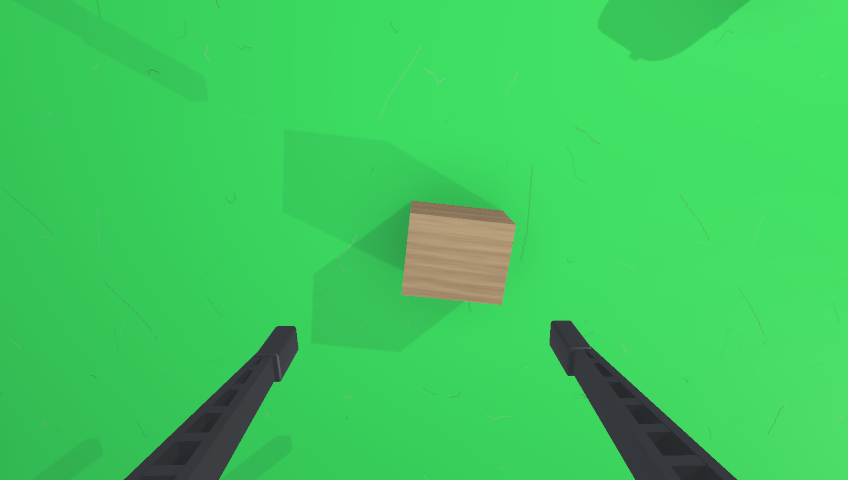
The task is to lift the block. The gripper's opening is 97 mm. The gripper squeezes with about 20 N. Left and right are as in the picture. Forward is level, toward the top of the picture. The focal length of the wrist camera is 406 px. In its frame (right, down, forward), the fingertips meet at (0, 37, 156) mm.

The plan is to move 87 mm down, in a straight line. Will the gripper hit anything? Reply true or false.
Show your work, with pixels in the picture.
Path of the gripper's tip: (423, 335) to (423, 262)
Height above the table: 82 mm to -6 mm
After 83 mm, a finger hits the table at (508, 256).
Answer: true
